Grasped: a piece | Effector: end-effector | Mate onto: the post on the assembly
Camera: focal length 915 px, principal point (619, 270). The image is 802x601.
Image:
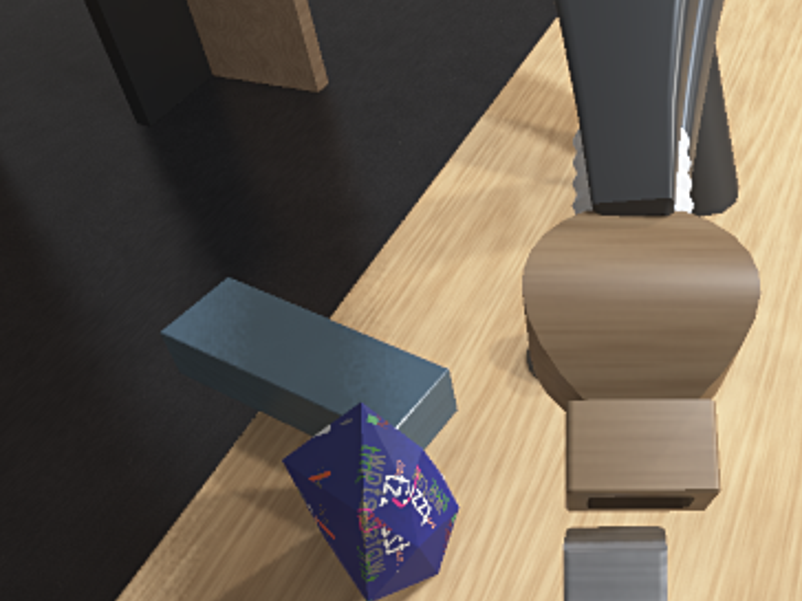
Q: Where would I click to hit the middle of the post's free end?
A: (615, 538)
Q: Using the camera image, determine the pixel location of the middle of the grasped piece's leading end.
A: (640, 502)
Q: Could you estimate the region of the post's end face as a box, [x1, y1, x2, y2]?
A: [562, 526, 667, 552]
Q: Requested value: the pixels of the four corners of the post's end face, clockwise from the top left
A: (566, 526), (664, 526), (667, 551), (562, 552)
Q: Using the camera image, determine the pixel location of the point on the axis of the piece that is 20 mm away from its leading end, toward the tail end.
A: (635, 321)
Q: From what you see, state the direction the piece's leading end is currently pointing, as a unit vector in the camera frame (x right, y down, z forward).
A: [0.02, 0.92, -0.40]
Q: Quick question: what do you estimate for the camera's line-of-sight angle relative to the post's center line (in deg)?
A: 69
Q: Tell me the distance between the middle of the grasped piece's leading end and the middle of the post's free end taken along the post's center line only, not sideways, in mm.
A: 3.9
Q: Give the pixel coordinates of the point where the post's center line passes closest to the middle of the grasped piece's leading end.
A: (614, 502)
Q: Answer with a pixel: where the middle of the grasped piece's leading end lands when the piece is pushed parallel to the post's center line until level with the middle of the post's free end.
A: (640, 539)
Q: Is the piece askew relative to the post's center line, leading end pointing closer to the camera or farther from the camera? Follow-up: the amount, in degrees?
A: 29° closer
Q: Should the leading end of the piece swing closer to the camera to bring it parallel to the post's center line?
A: No
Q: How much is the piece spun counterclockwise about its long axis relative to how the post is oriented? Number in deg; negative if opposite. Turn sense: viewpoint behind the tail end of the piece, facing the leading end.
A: 4
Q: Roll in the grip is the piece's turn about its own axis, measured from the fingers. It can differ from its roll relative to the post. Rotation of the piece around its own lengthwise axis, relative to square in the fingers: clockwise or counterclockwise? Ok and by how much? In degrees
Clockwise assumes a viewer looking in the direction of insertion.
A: 11° counterclockwise
